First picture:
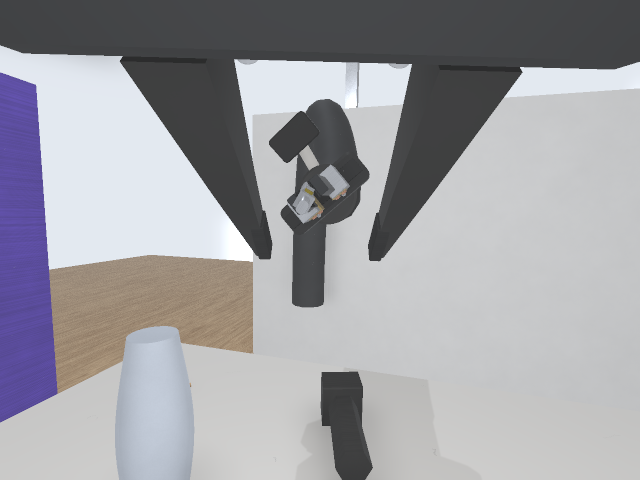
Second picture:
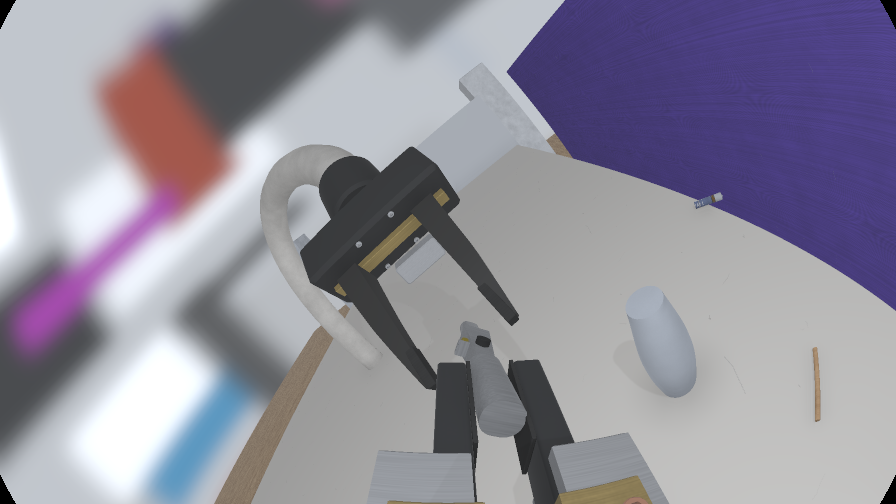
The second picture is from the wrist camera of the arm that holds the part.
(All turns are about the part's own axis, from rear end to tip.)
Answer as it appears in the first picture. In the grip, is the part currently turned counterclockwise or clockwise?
Counterclockwise
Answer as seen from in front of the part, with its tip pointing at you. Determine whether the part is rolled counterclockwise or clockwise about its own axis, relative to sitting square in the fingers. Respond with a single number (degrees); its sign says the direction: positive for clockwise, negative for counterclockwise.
-18
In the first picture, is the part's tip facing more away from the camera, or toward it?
Toward
